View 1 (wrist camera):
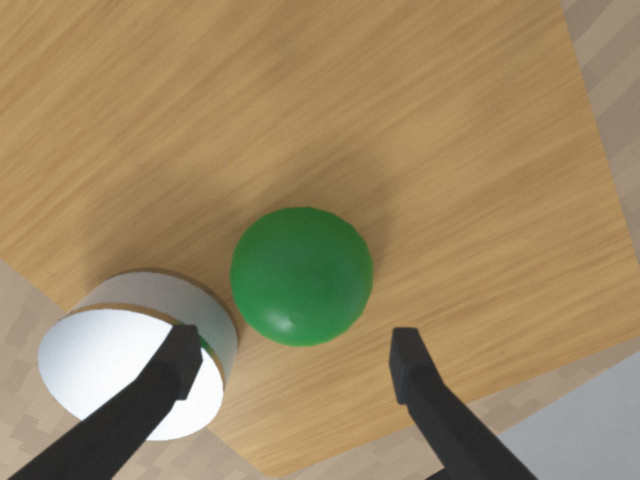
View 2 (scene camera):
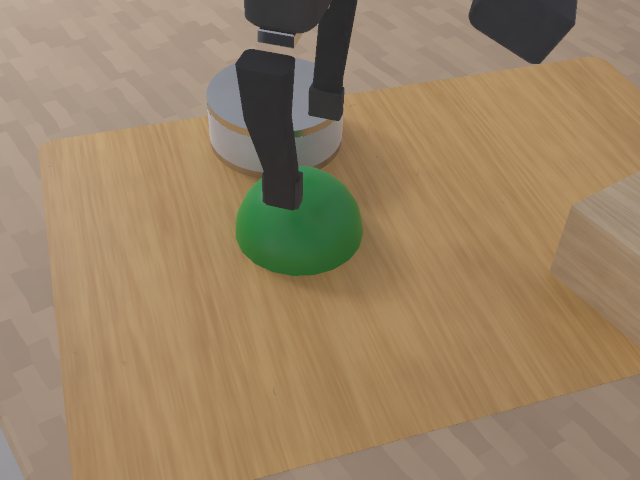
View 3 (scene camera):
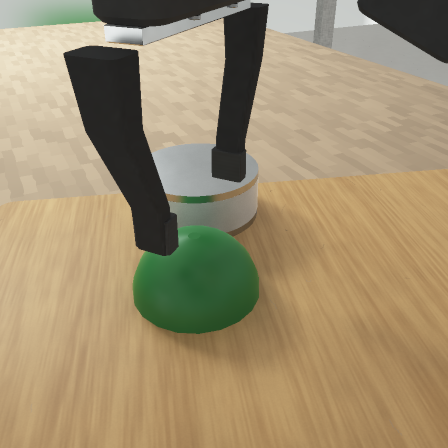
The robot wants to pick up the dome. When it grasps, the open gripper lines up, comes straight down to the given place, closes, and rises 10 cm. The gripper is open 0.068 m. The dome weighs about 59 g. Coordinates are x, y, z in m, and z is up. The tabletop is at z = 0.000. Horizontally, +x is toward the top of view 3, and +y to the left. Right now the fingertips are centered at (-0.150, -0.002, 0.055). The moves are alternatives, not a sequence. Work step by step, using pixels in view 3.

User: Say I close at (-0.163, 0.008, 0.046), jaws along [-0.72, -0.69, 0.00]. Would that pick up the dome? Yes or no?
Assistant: Open fingertips: (136, 212) and (223, 267)
Their height above the table: 0.046 m
Way in: clear.
Between the pads: nothing. They close 0.010 m short of it.
Answer: No

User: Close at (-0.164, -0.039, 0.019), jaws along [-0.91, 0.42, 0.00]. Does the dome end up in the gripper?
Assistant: Open fingertips: (243, 320) and (289, 245)
Their height above the table: 0.019 m
Way in: clear.
Between the pads: nothing. They close 0.005 m to the side of it.
Answer: No
